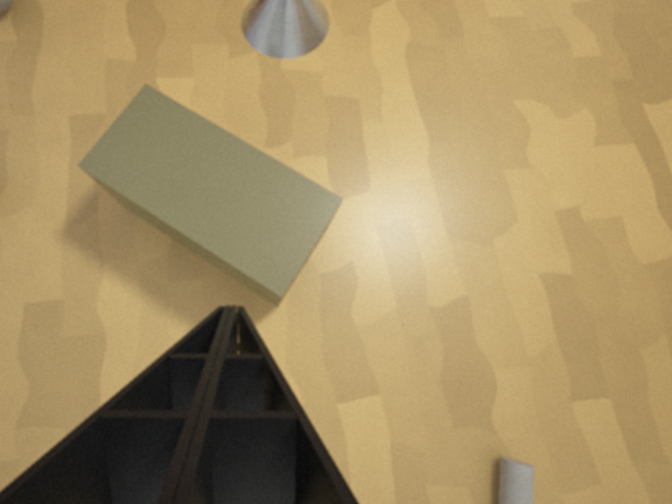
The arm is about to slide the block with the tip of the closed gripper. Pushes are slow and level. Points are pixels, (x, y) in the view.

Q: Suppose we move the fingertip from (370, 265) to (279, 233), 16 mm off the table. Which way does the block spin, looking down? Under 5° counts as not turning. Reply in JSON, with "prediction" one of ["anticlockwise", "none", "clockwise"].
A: {"prediction": "none"}

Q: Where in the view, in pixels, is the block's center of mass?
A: (216, 203)

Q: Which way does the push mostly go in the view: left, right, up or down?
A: left
